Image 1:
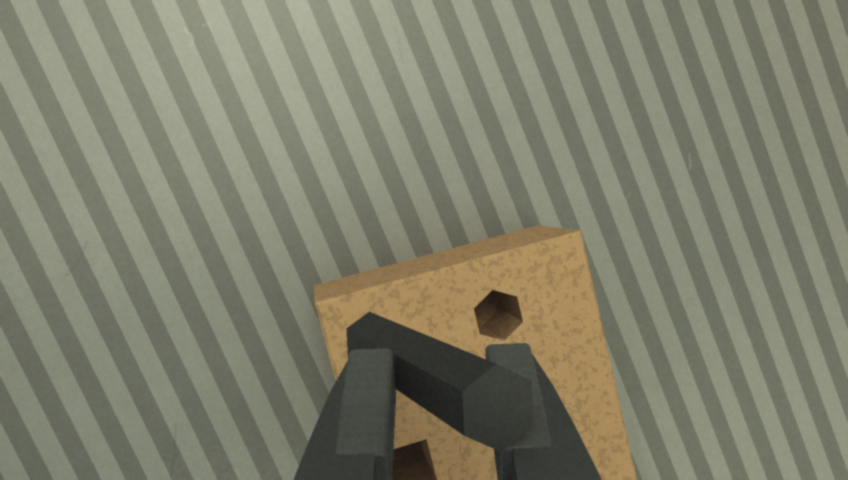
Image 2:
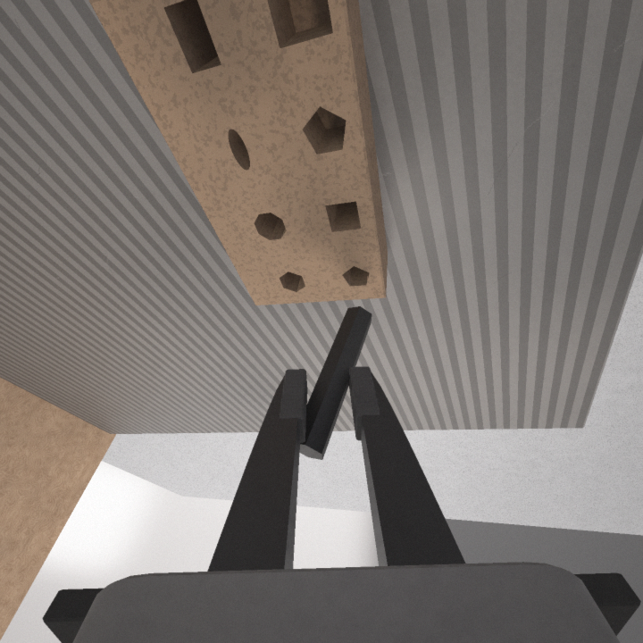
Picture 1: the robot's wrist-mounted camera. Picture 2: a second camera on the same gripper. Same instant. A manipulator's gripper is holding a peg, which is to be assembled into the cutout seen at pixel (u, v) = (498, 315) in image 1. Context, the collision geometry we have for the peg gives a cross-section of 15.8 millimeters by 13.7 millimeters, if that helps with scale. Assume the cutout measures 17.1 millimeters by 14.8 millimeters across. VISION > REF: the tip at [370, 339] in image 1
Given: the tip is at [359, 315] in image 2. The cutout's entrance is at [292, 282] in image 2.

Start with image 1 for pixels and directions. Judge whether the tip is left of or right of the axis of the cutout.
Left
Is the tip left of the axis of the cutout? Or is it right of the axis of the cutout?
Left
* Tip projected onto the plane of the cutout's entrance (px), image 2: [362, 287]
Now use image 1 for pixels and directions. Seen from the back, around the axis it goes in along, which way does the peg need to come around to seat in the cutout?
Counterclockwise
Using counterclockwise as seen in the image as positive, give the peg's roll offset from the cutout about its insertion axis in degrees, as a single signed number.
-12
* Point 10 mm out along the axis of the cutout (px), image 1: [507, 320]
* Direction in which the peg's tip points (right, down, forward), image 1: [-0.36, -0.02, 0.93]
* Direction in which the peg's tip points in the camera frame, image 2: [0.35, -0.73, 0.58]
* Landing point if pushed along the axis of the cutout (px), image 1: [364, 325]
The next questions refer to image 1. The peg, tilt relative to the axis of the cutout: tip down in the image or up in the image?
Down
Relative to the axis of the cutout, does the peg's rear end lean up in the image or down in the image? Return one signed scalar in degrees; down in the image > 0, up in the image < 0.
-2
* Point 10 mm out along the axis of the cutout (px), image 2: [288, 293]
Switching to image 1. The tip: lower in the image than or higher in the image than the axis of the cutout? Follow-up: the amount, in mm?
1.9 mm lower
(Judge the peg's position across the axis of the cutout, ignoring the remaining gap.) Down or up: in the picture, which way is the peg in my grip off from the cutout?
down
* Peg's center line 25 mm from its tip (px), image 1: [400, 355]
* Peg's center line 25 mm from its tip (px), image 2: [345, 351]
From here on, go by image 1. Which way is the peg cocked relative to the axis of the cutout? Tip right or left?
Left
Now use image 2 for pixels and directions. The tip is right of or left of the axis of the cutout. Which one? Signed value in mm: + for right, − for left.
+42.4
